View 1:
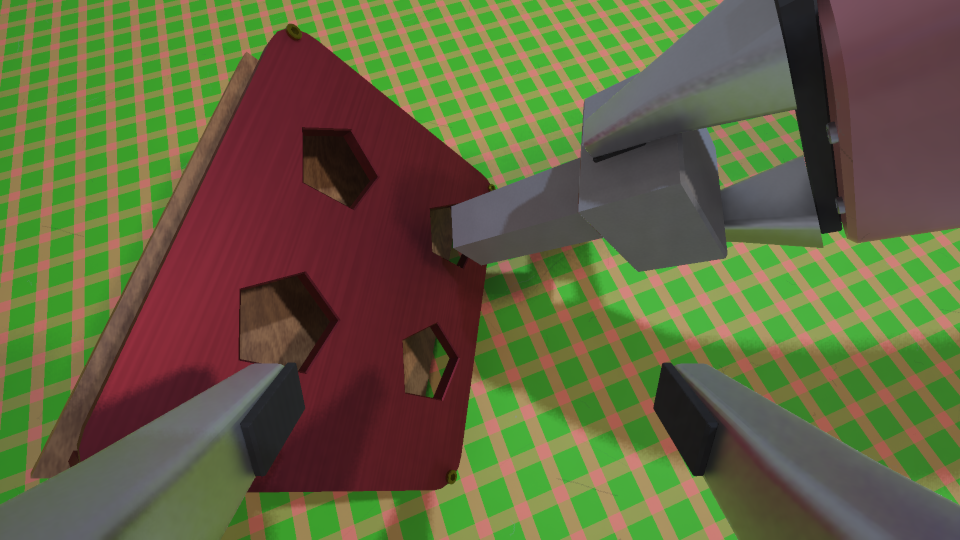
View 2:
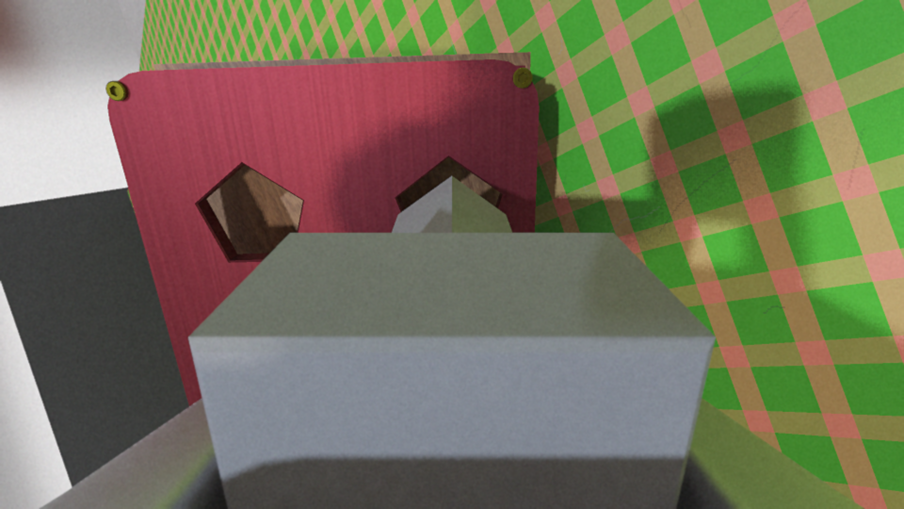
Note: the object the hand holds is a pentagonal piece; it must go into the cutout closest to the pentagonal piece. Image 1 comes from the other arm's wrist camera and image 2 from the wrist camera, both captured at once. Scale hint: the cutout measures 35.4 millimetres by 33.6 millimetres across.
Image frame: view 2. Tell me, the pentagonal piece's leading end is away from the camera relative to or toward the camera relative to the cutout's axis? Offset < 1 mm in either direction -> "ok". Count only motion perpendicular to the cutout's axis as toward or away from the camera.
Away
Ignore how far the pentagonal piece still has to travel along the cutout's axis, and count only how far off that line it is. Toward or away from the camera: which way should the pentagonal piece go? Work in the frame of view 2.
Toward the camera
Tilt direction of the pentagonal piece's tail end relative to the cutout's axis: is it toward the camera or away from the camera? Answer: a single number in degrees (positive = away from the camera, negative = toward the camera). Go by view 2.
0
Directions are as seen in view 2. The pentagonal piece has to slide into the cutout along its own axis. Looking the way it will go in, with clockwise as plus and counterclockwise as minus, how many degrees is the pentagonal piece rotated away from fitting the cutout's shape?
+2°
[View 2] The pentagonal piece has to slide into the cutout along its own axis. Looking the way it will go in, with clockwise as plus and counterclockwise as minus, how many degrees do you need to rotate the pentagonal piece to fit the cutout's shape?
-2°
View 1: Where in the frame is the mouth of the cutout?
[453, 234]
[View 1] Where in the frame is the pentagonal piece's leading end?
[472, 231]
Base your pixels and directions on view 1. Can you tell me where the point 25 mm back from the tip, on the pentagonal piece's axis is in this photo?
[511, 219]
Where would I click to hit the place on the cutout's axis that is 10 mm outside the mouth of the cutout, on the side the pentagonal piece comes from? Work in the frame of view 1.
[467, 229]
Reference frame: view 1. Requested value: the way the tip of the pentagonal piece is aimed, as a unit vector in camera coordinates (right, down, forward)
[-0.74, 0.16, 0.65]
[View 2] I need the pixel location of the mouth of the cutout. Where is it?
[450, 213]
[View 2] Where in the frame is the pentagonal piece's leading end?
[451, 231]
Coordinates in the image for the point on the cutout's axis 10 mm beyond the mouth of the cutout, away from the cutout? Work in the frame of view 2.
[450, 222]
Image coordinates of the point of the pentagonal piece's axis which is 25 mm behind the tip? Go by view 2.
[451, 261]
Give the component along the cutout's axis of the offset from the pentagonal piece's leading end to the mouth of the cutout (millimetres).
13.6
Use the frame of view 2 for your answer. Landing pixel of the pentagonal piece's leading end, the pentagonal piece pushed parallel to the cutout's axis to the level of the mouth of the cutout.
[451, 218]
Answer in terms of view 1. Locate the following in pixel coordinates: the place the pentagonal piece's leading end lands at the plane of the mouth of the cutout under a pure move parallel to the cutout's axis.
[453, 237]
